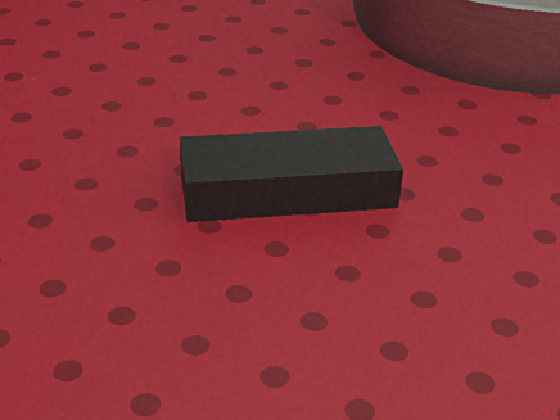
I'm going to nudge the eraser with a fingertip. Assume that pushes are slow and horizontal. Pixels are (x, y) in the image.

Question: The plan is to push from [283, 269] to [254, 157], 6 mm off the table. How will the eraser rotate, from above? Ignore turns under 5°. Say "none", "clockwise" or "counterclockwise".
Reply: clockwise
